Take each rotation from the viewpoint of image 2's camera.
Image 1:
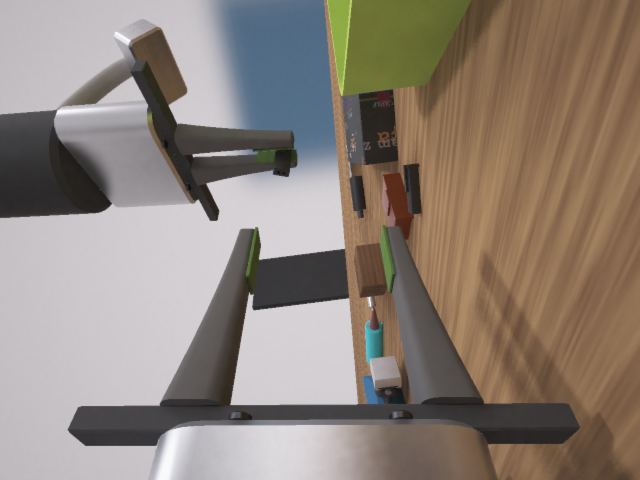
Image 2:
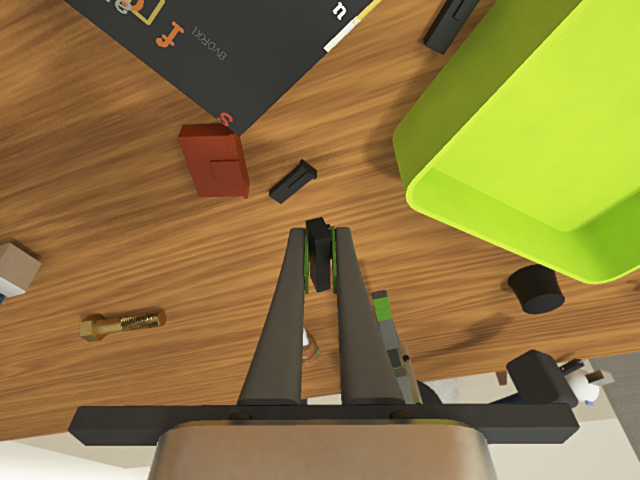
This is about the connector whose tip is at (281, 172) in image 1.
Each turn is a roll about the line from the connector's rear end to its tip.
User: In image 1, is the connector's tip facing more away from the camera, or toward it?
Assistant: toward
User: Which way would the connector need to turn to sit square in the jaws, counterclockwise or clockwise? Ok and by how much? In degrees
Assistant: 18.5° clockwise
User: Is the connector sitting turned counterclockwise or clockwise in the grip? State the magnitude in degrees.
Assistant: 18.5° counterclockwise
